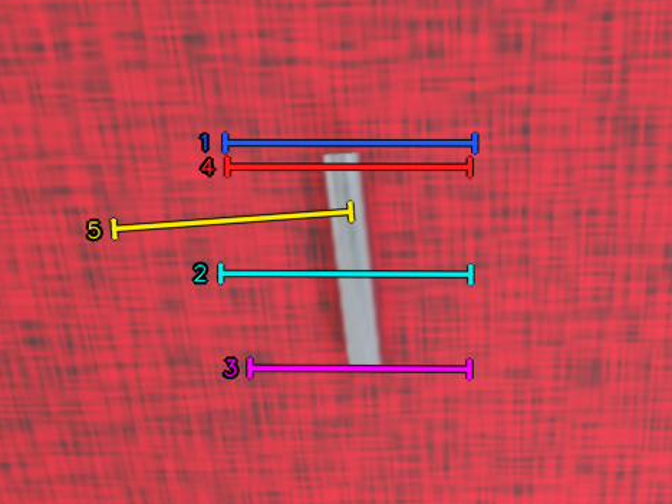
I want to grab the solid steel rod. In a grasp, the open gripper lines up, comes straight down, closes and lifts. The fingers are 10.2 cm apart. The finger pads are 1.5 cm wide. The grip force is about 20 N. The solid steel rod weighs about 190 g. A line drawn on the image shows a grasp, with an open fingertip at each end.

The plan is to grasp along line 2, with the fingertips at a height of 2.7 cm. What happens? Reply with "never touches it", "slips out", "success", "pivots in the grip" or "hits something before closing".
never touches it
